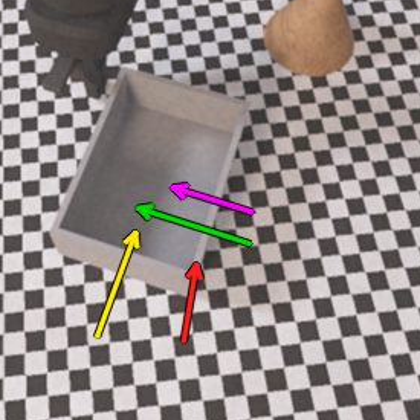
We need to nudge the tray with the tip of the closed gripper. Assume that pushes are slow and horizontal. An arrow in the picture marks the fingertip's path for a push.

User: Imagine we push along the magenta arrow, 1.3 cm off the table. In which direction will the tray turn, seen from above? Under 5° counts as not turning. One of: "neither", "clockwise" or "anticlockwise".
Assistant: neither

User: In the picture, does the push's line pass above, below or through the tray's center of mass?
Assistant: Through it

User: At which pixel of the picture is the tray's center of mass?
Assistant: [154, 181]

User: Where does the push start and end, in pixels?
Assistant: From [252, 212] to [173, 187]
